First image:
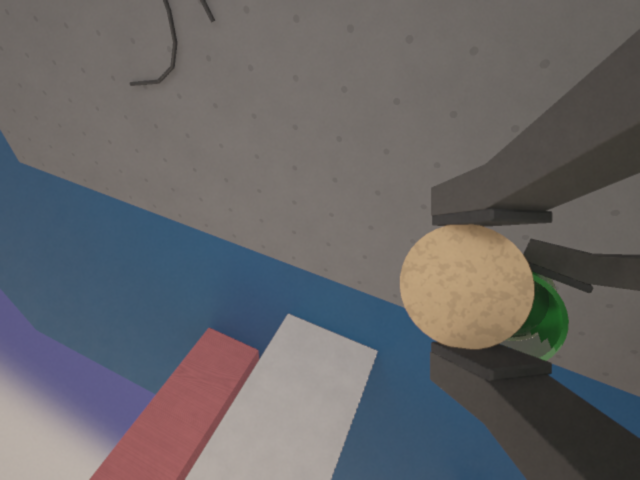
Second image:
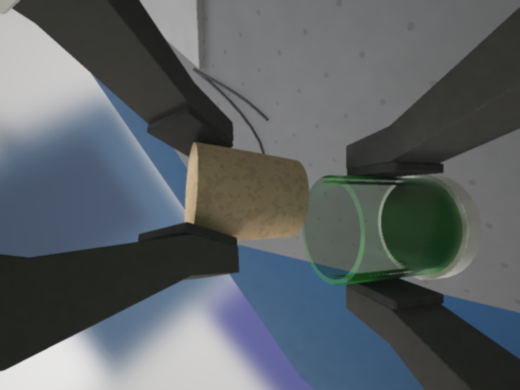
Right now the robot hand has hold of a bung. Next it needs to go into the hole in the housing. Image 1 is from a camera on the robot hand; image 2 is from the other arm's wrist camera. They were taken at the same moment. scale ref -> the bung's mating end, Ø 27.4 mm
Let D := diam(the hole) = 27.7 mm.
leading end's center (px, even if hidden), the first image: (471, 275)
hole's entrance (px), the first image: (509, 318)
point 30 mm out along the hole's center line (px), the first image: (512, 348)
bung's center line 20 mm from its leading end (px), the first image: (466, 281)
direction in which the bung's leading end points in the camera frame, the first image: [0.44, 0.01, 0.90]
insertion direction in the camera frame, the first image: [0.44, -0.05, 0.90]
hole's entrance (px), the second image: (328, 229)
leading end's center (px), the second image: (290, 198)
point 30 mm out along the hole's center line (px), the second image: (225, 233)
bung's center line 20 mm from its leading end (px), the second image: (230, 194)
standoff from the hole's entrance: 4.5 mm
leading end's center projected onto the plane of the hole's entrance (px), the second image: (302, 198)
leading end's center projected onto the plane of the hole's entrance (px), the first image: (472, 273)
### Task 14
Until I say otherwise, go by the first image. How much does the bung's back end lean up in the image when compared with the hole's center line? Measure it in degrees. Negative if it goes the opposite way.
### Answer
3
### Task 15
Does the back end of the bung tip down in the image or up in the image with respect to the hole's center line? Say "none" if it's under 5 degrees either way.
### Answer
none
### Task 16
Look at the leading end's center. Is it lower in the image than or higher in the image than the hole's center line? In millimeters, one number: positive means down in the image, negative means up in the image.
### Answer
-13.3
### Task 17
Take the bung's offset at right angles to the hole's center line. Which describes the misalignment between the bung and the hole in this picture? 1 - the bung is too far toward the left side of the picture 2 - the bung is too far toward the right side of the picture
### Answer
1
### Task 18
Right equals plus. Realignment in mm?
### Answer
11.1 mm
